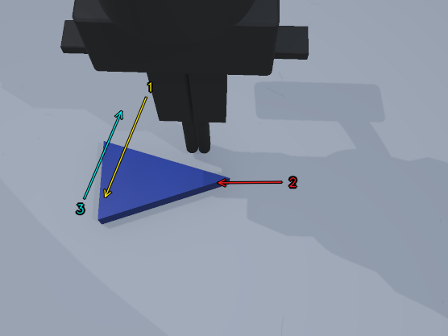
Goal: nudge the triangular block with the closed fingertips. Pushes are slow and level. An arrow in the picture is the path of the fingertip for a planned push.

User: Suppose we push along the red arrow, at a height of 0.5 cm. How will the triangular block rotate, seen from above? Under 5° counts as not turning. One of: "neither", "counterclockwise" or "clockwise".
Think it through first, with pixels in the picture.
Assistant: The push goes from [281, 182] to [218, 182].
In the picture, it goes mostly left.
The center of mass is at [145, 181].
The push's line passes through the center of mass.
Pushing left, through the center of mass, slides it with almost no turn.
Answer: neither
